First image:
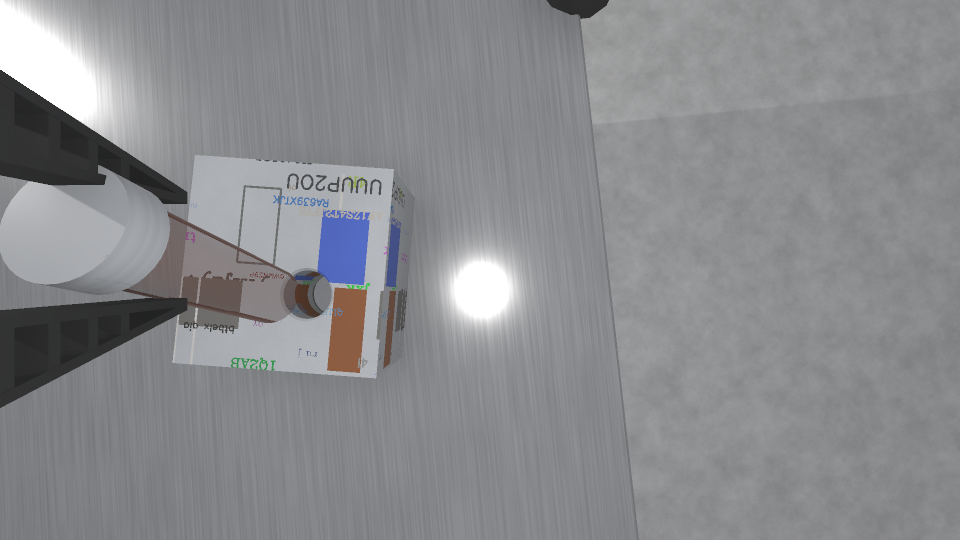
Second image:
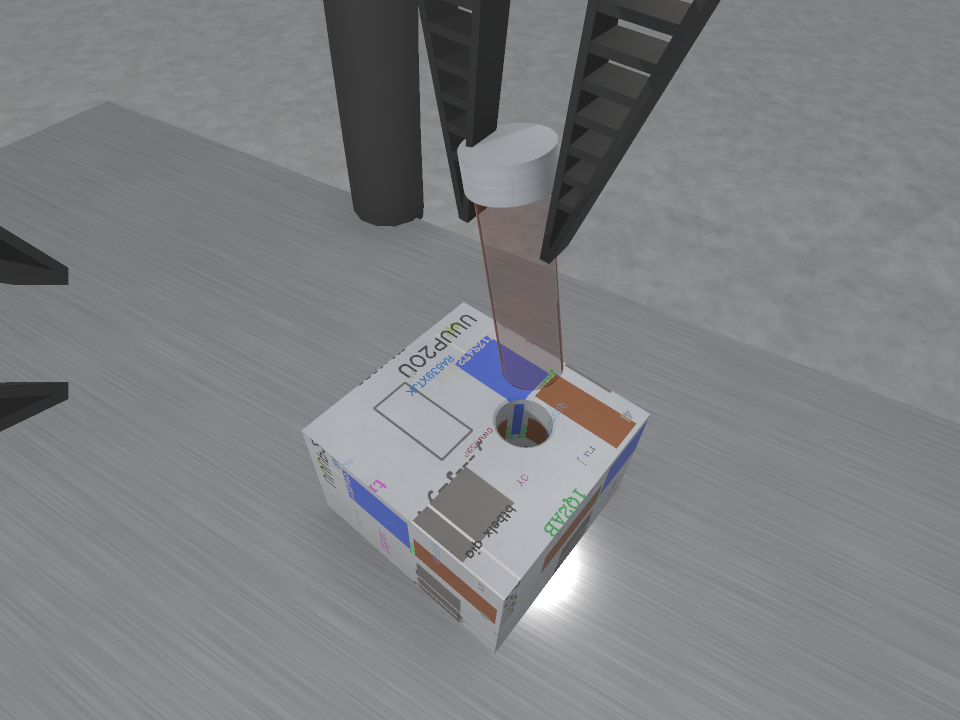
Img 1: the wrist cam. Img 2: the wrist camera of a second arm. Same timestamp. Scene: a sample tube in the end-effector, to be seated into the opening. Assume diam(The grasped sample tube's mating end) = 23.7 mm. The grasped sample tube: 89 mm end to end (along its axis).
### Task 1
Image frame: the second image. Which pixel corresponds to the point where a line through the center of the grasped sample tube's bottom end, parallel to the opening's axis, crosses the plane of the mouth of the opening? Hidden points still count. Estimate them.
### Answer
[524, 421]
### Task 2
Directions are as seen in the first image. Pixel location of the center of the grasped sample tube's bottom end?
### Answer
[272, 295]
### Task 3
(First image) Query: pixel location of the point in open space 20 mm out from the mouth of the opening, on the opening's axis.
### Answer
[288, 295]
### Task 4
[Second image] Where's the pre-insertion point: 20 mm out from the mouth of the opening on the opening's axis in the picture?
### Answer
[528, 392]
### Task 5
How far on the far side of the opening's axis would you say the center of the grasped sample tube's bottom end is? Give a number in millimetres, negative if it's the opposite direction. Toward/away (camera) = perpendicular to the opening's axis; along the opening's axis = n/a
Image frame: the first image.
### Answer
0
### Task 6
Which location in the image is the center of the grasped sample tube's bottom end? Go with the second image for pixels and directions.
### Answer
[532, 369]
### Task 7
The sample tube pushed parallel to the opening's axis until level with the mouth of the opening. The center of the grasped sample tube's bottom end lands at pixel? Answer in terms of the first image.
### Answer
[306, 294]
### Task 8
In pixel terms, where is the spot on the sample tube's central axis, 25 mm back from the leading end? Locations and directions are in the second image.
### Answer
[527, 319]
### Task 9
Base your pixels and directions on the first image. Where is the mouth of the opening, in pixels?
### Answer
[306, 294]
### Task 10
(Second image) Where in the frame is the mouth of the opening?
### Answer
[524, 421]
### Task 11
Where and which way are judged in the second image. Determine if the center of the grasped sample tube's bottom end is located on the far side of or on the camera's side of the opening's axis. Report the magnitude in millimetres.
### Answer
0 mm
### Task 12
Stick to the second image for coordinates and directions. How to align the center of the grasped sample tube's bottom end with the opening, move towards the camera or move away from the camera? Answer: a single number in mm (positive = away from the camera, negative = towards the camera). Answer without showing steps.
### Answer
0
